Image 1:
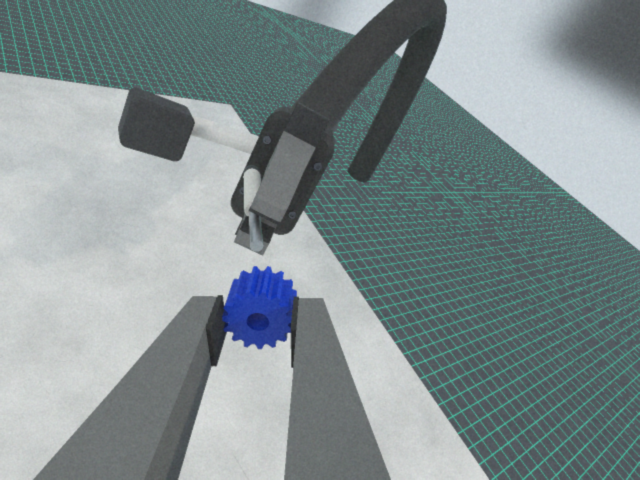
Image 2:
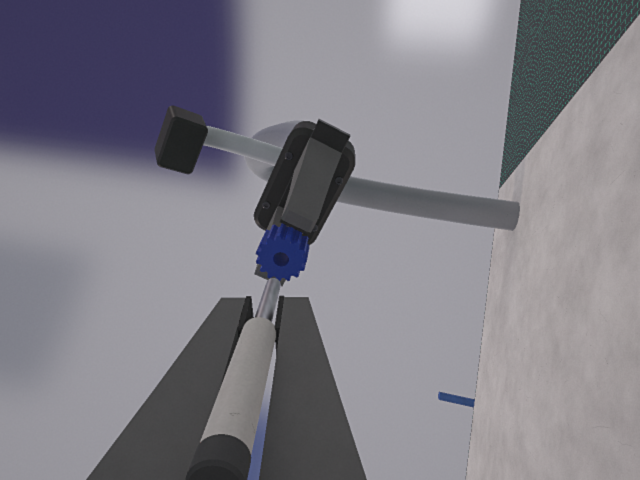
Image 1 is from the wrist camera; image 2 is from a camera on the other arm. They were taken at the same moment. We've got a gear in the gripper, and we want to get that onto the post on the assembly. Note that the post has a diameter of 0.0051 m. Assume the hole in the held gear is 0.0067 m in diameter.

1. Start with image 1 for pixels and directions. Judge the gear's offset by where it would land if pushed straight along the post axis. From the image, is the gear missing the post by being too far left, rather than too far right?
No
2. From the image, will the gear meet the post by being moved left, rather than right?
Yes
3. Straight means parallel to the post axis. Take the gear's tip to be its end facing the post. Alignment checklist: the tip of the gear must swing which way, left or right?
left
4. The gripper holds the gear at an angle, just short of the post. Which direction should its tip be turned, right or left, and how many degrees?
Left, 10 degrees
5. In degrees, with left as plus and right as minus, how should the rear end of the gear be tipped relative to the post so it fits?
-10°
